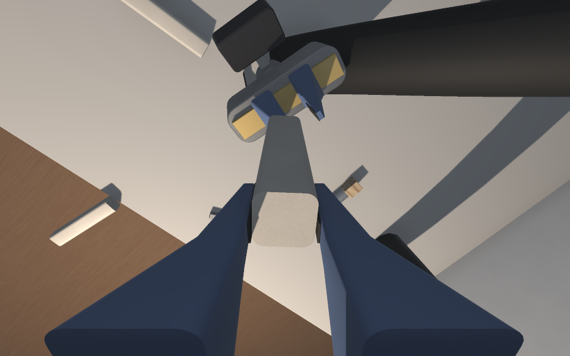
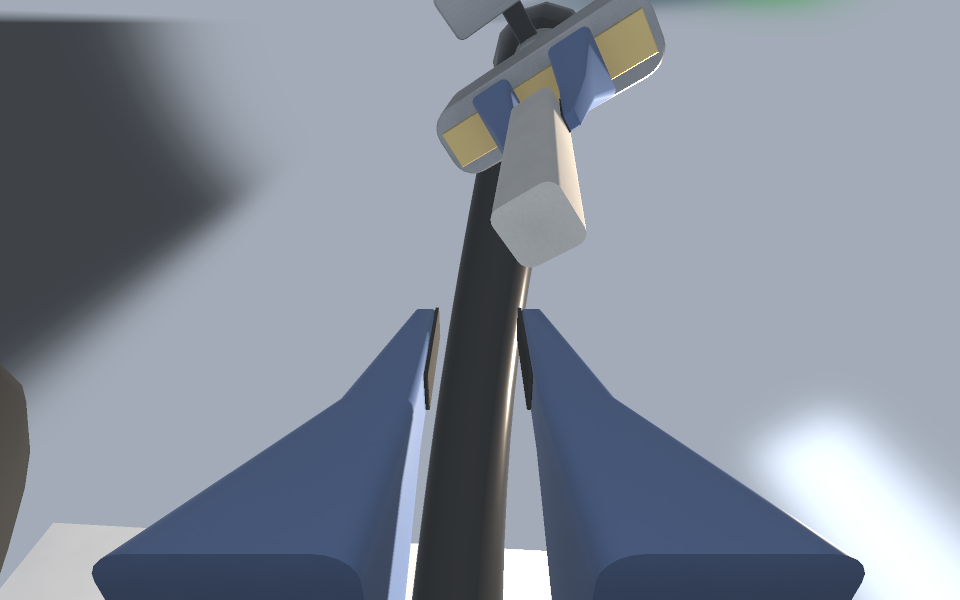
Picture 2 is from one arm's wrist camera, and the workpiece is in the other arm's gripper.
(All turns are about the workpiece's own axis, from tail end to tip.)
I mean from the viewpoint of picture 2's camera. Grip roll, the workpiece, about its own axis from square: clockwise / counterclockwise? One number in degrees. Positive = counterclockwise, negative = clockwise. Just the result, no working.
2
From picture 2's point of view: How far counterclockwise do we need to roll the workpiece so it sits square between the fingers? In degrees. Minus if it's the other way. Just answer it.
-2
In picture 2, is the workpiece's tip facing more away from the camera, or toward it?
Toward
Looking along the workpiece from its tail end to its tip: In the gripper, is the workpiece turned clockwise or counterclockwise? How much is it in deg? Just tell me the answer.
Clockwise, 2 deg
